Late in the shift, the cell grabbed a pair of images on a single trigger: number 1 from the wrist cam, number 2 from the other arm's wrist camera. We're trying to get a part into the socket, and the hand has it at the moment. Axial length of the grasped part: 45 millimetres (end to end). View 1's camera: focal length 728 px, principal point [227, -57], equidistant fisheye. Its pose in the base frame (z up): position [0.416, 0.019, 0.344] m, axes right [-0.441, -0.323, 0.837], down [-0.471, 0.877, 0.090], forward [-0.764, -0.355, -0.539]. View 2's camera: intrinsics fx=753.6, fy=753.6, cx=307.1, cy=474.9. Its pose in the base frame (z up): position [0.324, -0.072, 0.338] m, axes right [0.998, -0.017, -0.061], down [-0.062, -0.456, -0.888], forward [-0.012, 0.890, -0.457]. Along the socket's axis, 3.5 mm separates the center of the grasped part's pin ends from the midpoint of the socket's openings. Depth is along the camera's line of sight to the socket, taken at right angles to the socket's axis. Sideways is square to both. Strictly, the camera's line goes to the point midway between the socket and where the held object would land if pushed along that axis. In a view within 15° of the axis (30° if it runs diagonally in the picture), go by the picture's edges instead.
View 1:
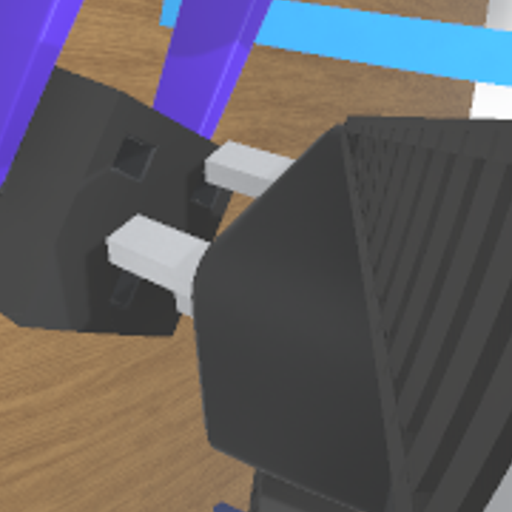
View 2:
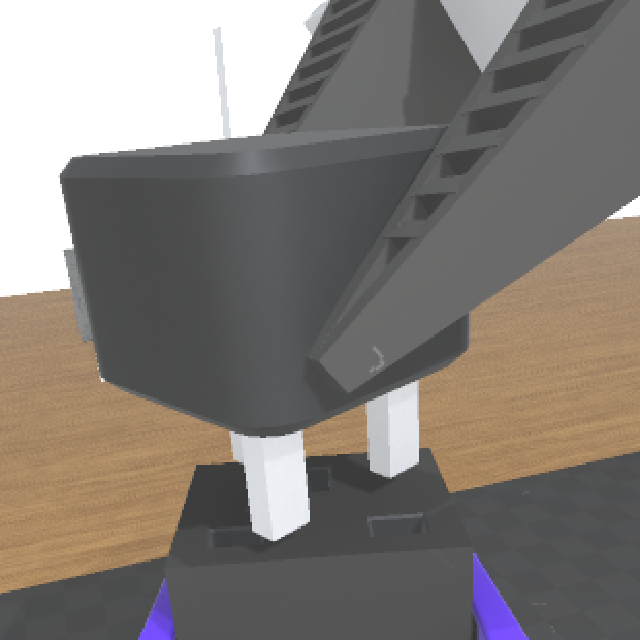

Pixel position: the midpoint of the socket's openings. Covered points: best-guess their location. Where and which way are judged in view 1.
[149, 233]

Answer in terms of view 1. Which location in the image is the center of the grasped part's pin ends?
[176, 247]

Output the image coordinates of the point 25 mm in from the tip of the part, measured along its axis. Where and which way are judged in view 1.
[330, 304]

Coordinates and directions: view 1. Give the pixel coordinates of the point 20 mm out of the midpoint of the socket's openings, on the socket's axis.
[265, 286]

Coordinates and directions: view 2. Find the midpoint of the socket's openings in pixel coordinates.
[314, 499]

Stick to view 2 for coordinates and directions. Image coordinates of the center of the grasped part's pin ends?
[294, 478]

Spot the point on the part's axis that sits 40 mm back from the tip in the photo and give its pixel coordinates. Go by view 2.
[266, 183]

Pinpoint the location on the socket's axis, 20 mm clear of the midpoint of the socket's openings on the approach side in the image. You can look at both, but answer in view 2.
[304, 366]

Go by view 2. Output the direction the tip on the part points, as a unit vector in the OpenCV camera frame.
[0.08, 0.90, 0.44]

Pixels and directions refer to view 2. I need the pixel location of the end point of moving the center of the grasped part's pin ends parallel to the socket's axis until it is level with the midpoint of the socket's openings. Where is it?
[296, 500]

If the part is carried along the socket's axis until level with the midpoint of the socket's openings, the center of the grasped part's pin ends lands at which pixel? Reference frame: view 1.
[158, 238]

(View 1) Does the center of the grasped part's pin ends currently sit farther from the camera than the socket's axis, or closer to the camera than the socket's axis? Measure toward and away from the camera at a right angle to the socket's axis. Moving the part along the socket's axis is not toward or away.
Farther

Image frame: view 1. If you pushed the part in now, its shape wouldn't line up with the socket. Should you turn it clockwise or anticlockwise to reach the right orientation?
Turn it clockwise.

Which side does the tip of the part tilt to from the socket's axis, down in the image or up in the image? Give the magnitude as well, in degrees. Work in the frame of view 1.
Down, 2.4°

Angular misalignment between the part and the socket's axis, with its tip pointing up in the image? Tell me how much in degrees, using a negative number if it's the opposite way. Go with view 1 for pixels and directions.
-2.4

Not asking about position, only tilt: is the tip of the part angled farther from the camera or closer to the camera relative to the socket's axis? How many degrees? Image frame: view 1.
Farther, 0.1°
